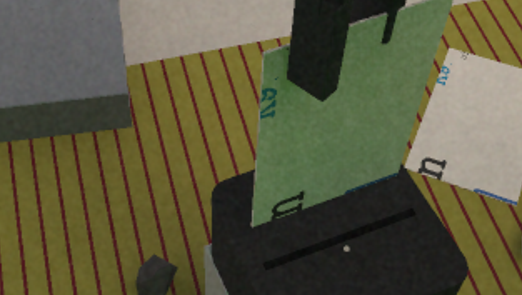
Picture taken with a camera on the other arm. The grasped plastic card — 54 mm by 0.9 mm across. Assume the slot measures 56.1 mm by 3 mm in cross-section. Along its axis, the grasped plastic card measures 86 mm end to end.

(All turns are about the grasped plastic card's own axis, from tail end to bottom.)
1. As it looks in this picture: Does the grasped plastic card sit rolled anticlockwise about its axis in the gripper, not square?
No

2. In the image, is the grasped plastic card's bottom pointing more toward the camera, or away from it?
Away
